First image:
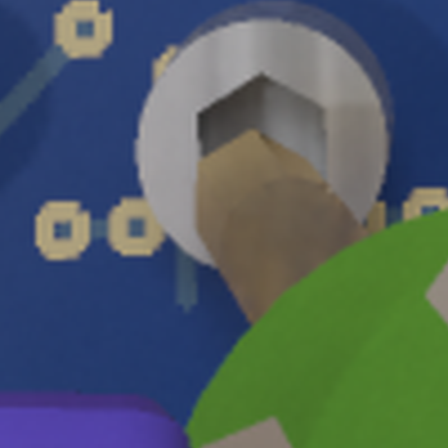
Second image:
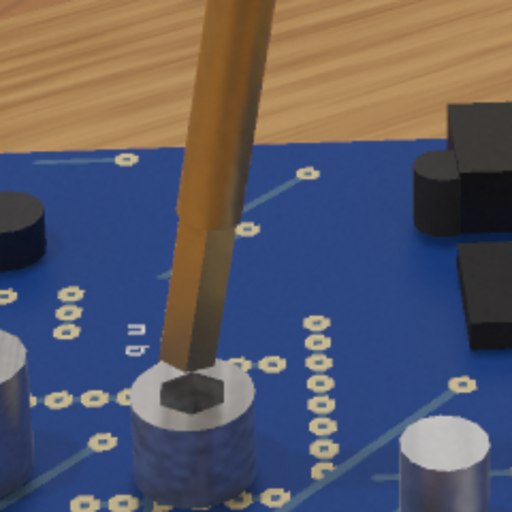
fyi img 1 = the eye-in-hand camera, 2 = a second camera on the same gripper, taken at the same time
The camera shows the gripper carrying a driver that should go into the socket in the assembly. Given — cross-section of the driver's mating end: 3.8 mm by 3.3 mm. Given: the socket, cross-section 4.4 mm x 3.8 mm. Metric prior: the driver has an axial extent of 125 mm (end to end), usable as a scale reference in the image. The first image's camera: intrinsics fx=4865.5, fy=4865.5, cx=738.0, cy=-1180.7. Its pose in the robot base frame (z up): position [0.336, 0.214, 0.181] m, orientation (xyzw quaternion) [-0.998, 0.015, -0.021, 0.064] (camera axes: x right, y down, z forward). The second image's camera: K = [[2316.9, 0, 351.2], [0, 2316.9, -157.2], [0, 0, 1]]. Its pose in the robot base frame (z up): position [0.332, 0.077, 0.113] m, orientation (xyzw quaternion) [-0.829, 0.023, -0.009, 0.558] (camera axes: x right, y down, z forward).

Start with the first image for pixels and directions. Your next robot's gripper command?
Swing the driver's tail end 9° left, pivoting on its tip. Twist it 2° counterclockwise, as seen from its tail end. Shift the driver 0.9 mm toward the top of the picture. Then push it straight in.
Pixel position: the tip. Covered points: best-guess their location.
(251, 193)
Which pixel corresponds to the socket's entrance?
(262, 147)
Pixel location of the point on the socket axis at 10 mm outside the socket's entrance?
(241, 198)
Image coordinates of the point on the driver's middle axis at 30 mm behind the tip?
(385, 387)
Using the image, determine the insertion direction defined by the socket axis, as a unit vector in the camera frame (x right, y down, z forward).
[-0.04, 0.13, 0.99]
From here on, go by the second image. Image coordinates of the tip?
(187, 356)
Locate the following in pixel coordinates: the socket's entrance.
(192, 393)
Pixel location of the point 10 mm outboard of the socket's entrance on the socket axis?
(185, 250)
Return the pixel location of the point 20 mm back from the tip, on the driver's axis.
(232, 60)
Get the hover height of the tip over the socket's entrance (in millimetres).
3.2 mm
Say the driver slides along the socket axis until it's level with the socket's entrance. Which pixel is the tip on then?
(189, 401)
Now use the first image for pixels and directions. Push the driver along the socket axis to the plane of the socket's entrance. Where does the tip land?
(257, 177)
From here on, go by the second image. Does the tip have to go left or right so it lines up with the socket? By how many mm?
right, 0.2 mm
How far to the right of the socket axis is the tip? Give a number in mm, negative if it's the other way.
-0.2
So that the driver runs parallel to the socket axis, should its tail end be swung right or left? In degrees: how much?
left, 9°
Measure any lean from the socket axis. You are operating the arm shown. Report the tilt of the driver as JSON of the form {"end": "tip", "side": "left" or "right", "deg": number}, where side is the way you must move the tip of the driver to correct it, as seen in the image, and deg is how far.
{"end": "tip", "side": "right", "deg": 9}
